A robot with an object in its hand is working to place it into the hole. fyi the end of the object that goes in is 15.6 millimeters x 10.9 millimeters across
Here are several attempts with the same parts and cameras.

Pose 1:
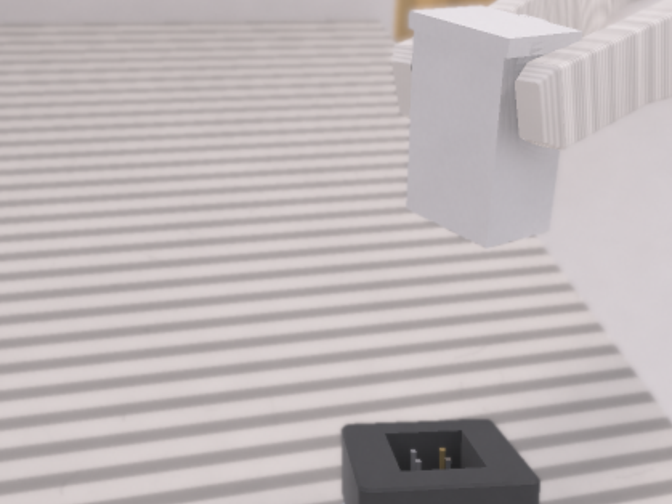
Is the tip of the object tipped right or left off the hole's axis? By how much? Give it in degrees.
Left, 3°
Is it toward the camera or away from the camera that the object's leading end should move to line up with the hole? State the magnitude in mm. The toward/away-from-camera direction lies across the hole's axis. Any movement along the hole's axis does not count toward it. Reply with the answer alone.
Toward, 1.1 mm
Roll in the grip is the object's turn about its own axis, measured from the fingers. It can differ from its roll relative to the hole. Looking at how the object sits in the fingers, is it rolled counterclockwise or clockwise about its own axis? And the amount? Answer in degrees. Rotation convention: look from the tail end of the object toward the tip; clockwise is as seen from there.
Clockwise, 4°
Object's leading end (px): [476, 221]
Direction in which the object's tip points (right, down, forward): [-0.06, 0.84, 0.54]

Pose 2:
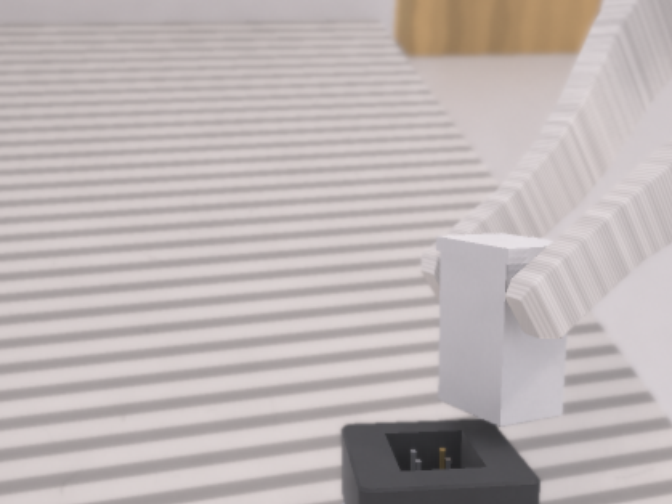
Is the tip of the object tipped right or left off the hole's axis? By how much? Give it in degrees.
0°
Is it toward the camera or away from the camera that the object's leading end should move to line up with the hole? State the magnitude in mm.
Toward, 9.1 mm
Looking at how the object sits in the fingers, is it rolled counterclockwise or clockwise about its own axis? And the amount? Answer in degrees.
0°
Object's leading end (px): [498, 408]
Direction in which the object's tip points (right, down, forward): [-0.02, 0.96, 0.29]

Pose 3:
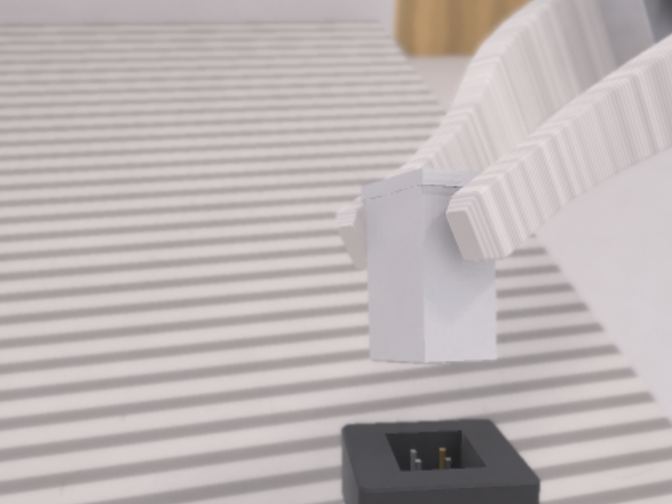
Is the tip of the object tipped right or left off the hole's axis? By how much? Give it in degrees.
Right, 2°
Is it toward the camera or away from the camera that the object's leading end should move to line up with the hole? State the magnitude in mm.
Toward, 2.4 mm
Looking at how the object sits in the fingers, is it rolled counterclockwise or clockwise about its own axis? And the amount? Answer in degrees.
Clockwise, 15°
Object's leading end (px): [431, 361]
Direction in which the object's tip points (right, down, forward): [0.02, 0.99, 0.10]

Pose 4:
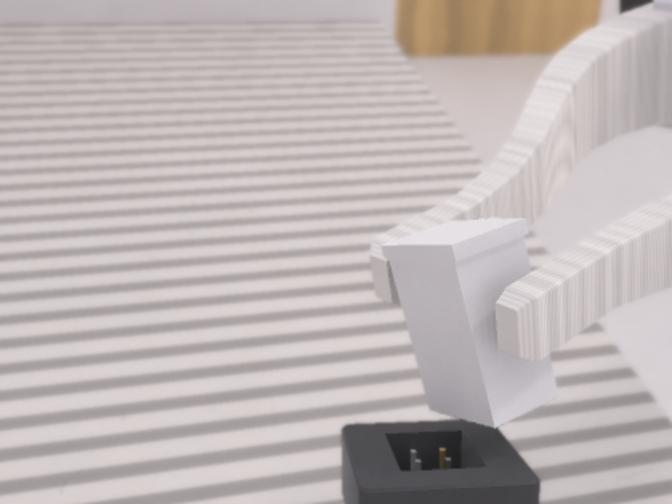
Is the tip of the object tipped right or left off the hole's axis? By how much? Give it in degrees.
Right, 15°
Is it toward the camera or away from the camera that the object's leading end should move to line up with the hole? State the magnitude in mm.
Toward, 1.4 mm
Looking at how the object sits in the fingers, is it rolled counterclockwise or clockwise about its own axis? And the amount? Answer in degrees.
Clockwise, 9°
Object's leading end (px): [492, 405]
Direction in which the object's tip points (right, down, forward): [0.24, 0.91, 0.33]

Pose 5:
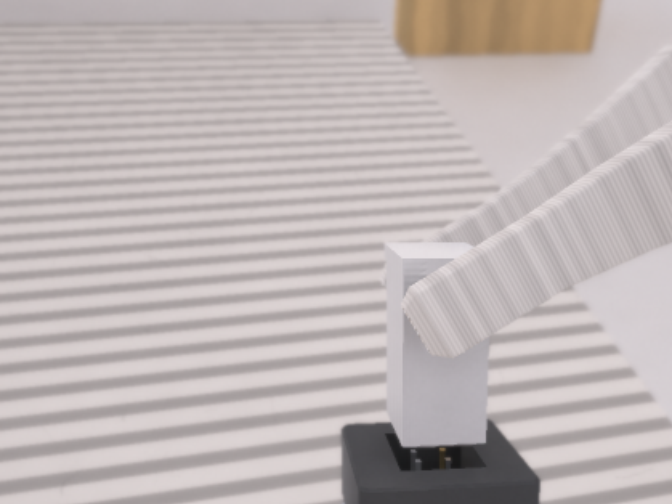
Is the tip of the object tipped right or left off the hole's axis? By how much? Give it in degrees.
0°
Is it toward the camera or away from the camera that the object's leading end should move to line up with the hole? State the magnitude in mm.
0.0 mm
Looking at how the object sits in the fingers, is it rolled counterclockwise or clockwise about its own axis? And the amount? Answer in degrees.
0°
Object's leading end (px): [433, 428]
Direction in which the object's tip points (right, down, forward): [-0.02, 0.96, 0.29]

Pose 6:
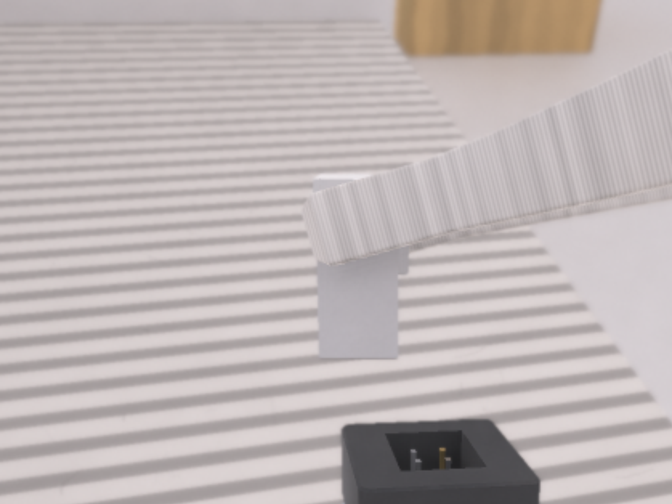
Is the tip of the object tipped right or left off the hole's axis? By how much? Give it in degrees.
0°
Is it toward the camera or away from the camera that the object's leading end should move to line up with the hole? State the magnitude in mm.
Toward, 12.3 mm
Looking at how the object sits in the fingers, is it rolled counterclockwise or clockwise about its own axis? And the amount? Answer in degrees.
Counterclockwise, 10°
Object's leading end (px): [360, 347]
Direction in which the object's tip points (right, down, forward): [-0.02, 0.96, 0.29]

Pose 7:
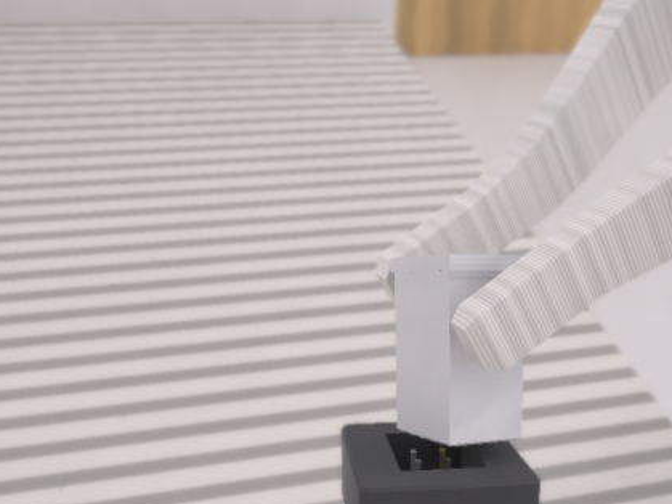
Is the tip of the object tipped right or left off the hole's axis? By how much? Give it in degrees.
Right, 2°
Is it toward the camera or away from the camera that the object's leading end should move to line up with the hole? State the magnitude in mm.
Toward, 0.5 mm
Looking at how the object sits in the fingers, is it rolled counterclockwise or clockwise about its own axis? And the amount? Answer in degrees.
Clockwise, 1°
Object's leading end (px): [457, 435]
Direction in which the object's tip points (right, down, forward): [0.01, 0.99, 0.15]

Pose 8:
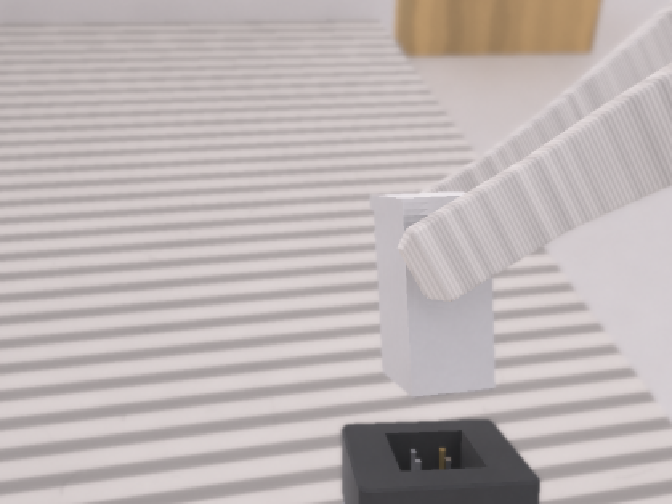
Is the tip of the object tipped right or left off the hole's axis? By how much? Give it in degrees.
Right, 3°
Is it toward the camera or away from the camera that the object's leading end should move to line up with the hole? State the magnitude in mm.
Away, 1.6 mm
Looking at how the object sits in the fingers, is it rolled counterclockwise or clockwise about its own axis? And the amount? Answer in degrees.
Counterclockwise, 5°
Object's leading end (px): [436, 382]
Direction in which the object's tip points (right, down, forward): [0.04, 0.96, 0.27]
